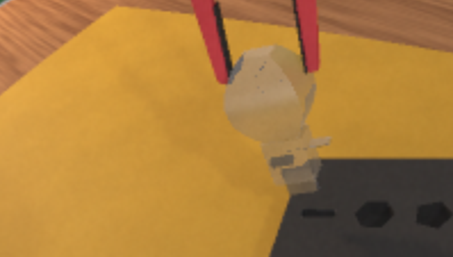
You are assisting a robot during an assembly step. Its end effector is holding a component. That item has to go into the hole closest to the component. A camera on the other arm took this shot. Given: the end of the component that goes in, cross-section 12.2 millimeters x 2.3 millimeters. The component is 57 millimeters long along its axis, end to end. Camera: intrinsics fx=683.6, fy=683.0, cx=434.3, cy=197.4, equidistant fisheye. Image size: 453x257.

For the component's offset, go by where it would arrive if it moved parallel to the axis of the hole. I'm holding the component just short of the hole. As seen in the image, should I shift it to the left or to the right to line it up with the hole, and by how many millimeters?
To the right, 2.8 mm
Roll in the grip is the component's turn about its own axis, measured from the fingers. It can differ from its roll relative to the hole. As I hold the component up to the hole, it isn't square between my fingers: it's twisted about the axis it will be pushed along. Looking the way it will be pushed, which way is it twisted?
Clockwise
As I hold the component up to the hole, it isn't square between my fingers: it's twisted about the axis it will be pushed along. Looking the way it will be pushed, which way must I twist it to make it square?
Counterclockwise
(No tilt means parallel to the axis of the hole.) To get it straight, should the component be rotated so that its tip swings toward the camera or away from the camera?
Away from the camera
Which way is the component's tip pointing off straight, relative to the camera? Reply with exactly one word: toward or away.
toward
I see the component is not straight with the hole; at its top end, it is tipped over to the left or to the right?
It is tipped to the left.
